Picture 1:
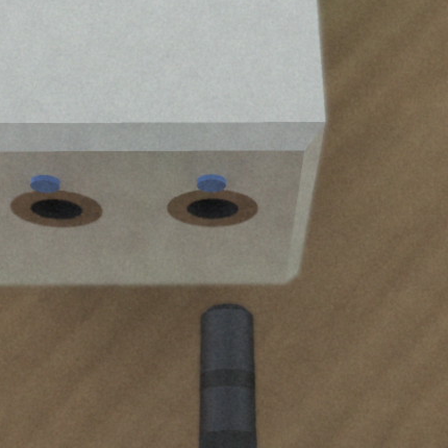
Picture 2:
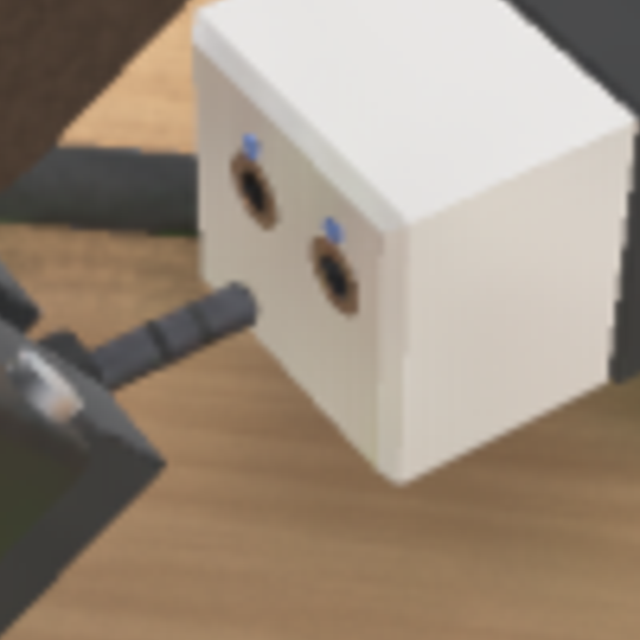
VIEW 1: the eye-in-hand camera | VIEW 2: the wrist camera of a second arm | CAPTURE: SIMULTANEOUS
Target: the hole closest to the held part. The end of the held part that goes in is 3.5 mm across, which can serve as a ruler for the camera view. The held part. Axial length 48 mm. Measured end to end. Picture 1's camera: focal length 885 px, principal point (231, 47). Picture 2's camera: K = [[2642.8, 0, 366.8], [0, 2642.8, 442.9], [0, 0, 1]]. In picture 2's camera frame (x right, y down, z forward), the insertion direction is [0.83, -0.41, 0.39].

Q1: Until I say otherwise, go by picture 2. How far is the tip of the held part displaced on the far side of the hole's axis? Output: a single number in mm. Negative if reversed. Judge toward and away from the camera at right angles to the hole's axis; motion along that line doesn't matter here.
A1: -2.7
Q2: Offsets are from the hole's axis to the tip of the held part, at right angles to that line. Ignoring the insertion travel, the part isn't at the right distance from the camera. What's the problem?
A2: It's too close to the camera.
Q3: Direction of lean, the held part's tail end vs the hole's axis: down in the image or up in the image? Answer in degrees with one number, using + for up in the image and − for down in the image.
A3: -1
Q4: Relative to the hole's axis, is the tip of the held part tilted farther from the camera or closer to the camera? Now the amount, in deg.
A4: 0 deg
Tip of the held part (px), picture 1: (226, 309)
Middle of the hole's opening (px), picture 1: (212, 208)
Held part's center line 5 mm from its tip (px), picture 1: (227, 389)
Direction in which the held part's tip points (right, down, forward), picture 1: [-0.01, -0.84, 0.55]
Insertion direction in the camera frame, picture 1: [0.00, -0.83, 0.56]
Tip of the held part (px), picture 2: (249, 301)
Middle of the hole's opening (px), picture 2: (335, 276)
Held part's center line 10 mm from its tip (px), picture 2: (132, 356)
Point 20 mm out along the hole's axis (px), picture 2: (106, 381)
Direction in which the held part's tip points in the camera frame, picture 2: [0.83, -0.42, 0.38]
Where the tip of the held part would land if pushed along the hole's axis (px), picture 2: (343, 258)
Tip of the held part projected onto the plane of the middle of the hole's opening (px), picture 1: (226, 193)
